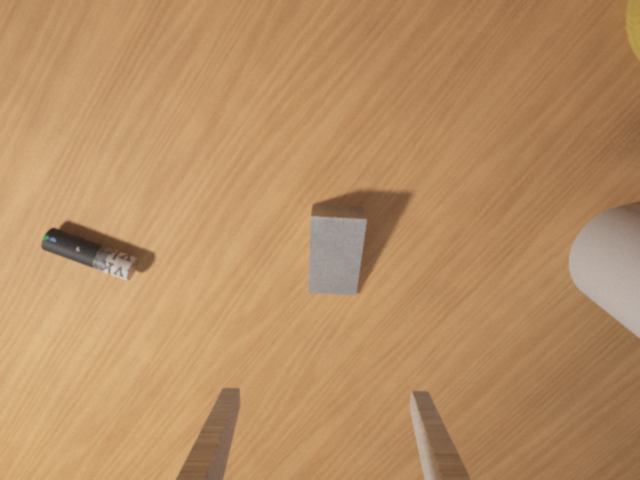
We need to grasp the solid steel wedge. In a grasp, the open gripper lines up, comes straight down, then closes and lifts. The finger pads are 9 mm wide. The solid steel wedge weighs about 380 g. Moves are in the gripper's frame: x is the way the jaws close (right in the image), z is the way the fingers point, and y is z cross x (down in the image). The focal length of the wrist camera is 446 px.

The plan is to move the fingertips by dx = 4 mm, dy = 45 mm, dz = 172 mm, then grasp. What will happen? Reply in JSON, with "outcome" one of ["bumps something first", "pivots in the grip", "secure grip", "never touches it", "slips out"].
{"outcome": "never touches it"}
